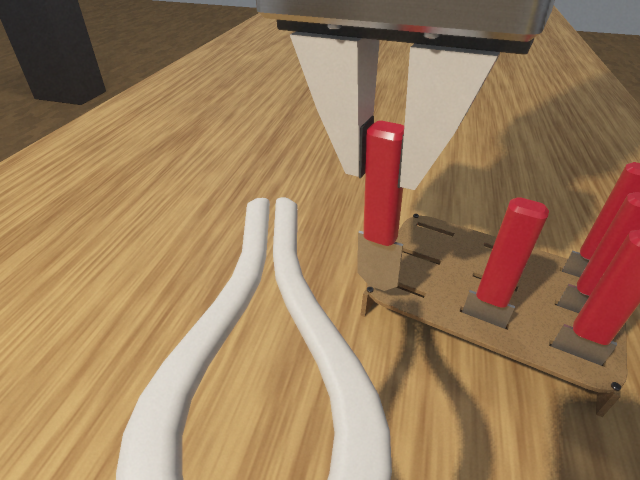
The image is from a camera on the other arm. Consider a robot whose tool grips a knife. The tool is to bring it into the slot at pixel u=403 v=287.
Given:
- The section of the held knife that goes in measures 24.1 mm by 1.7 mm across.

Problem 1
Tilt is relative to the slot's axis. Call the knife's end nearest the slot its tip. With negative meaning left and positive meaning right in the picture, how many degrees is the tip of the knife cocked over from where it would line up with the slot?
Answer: 2°
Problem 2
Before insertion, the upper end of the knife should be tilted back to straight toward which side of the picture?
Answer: Right
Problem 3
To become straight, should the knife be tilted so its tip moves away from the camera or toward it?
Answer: It should be tilted so its tip moves toward the camera.
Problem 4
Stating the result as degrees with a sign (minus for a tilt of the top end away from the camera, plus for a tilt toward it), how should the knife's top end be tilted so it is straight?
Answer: -4°
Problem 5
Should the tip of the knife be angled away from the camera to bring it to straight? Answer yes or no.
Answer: no
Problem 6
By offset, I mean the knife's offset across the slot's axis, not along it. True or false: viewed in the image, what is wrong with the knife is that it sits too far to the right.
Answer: False
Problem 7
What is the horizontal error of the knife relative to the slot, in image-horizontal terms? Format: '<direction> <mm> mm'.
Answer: left 16 mm
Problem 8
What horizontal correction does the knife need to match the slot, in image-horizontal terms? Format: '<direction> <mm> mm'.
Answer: right 16 mm
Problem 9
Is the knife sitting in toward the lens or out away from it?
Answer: in
